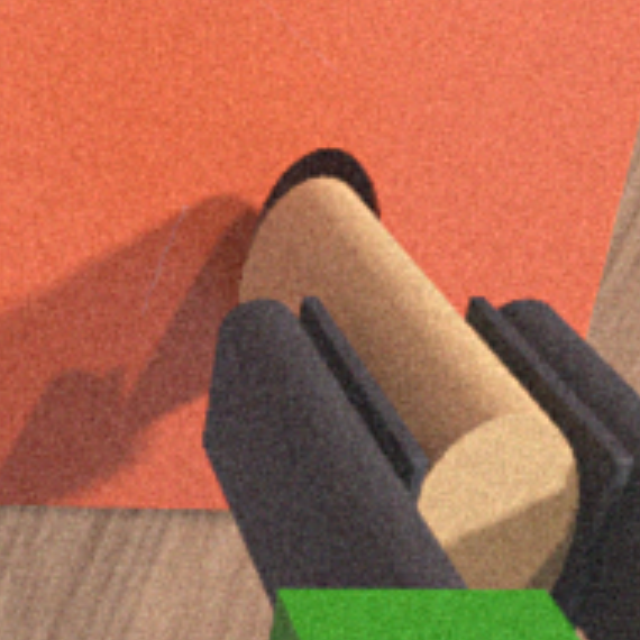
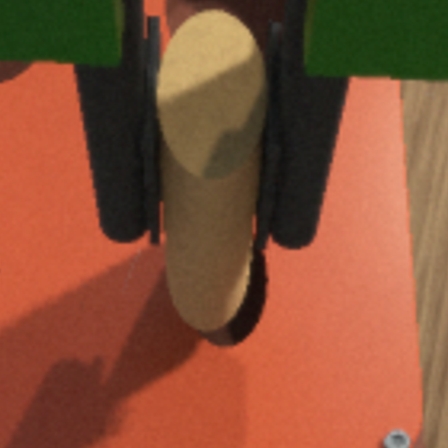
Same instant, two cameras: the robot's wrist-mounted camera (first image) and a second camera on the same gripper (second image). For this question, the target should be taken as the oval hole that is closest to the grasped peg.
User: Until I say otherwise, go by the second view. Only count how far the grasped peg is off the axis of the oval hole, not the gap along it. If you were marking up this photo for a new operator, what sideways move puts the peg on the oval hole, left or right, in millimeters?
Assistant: Right, 3.3 mm
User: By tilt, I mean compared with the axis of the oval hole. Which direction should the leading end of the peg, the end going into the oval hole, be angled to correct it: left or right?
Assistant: right
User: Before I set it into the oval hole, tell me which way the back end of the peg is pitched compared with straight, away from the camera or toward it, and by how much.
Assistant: Toward the camera by 2.9°
